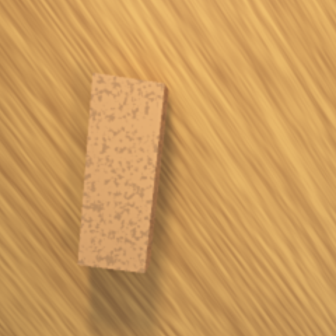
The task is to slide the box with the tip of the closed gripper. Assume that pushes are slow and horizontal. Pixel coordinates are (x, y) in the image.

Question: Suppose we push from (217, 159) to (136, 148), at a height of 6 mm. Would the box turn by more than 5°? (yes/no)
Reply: yes
